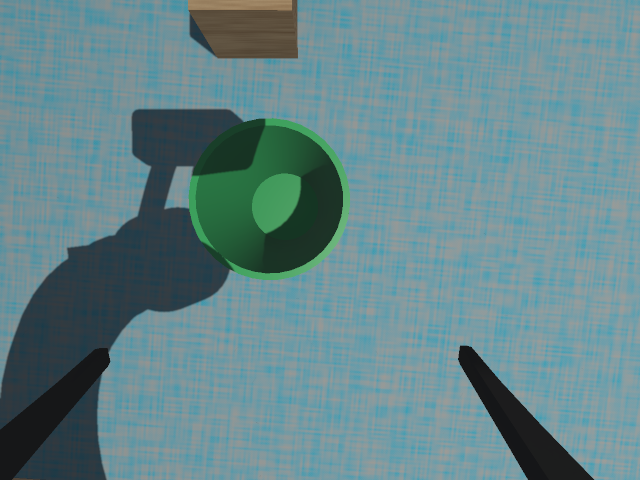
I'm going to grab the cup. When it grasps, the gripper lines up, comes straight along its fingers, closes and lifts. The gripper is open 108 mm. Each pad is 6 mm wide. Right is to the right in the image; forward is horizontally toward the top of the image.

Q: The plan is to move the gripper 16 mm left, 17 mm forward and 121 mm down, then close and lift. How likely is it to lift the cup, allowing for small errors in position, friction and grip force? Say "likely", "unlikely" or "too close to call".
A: unlikely

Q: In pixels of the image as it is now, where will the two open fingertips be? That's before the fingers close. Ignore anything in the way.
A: (191, 258) and (359, 257)
